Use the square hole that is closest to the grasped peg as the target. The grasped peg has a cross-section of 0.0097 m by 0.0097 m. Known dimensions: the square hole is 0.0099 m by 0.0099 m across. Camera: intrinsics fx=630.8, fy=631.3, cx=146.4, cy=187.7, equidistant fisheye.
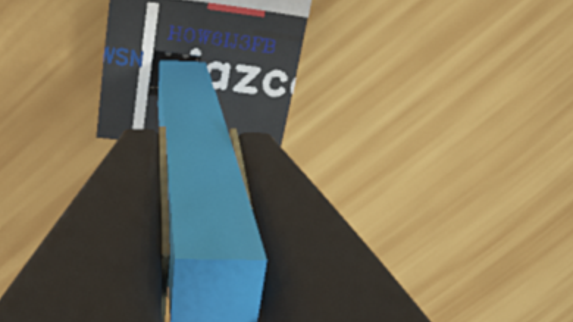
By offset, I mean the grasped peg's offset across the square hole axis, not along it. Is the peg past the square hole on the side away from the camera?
Yes
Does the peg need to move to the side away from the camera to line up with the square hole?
No
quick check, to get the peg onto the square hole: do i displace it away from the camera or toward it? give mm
toward the camera, 1.4 mm
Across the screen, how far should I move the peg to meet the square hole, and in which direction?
1.5 mm to the left
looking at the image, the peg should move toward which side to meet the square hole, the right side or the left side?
the left side
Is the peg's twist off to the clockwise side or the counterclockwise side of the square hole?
counterclockwise
